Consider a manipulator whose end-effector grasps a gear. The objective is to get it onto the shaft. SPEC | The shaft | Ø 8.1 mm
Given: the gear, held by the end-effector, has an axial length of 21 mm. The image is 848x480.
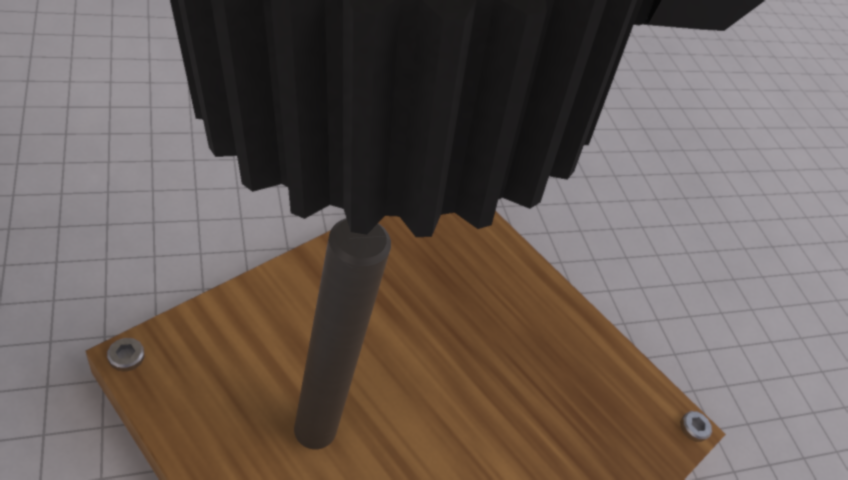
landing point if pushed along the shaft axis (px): (361, 237)
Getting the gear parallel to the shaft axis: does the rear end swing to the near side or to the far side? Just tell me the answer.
far side
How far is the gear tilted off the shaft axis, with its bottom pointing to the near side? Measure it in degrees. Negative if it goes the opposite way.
-2
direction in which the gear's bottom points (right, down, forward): [-0.09, 0.62, 0.78]
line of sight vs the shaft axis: 40°
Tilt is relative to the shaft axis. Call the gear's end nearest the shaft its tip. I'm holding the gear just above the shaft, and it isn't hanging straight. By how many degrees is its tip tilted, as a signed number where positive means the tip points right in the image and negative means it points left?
7°
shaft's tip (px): (360, 237)
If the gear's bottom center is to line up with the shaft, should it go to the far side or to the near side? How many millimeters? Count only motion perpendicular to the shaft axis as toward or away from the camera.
0.0 mm
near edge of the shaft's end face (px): (356, 257)
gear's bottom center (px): (397, 82)
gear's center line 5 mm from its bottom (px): (401, 40)
